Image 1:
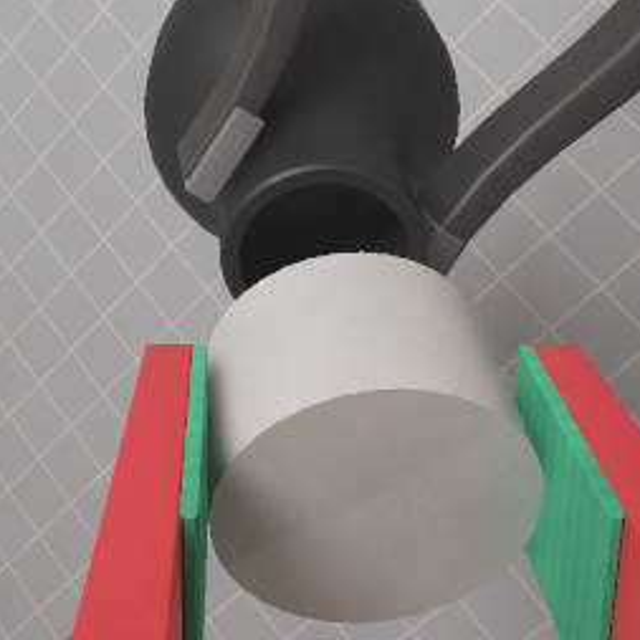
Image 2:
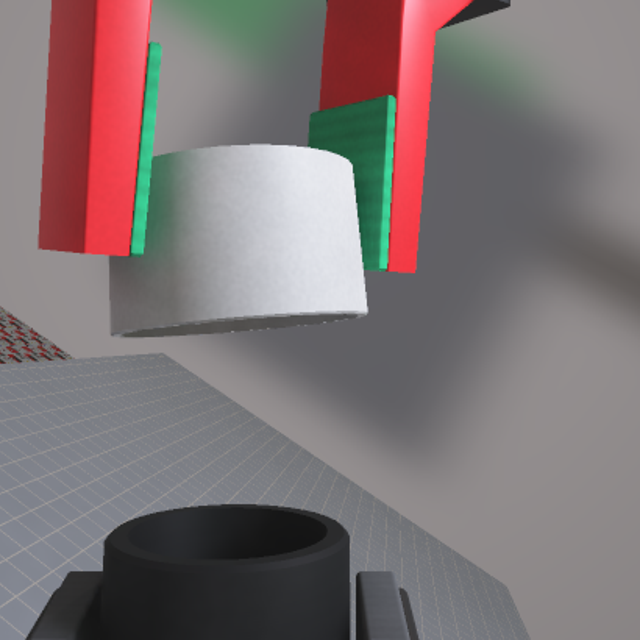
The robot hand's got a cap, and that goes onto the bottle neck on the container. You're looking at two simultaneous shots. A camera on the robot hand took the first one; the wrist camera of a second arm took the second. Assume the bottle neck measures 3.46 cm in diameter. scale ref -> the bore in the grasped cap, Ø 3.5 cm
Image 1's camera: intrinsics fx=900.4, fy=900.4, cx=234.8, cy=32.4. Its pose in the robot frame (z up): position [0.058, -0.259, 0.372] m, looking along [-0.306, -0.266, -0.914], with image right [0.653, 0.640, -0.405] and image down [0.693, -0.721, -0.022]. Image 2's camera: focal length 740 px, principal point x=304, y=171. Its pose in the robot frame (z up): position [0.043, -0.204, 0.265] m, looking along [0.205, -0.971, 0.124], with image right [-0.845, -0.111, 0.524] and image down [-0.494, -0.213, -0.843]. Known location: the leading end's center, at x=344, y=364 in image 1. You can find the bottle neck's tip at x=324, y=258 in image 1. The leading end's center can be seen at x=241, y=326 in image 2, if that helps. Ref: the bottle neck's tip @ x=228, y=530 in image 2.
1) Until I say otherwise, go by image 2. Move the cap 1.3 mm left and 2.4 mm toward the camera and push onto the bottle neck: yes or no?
No. That move goes the wrong way. Swing the cap's back end 5° right and 2° toward the camera, pivoting on its leading end. Shift the cap 1.3 mm left and 2.4 mm away from the camera. Then push it straight on.
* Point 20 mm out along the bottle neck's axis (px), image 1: x=337, y=338
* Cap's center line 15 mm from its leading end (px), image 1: x=365, y=458
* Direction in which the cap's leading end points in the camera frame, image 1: [-0.05, -0.41, 0.91]
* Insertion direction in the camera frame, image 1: [0.00, -0.35, 0.94]
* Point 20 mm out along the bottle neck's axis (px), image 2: x=231, y=385
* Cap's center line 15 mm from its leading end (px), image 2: x=235, y=227
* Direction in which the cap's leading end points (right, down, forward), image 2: [0.09, 0.97, -0.24]
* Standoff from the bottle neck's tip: 28.6 mm
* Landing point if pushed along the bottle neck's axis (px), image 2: x=237, y=534
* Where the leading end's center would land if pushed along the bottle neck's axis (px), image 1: x=324, y=244
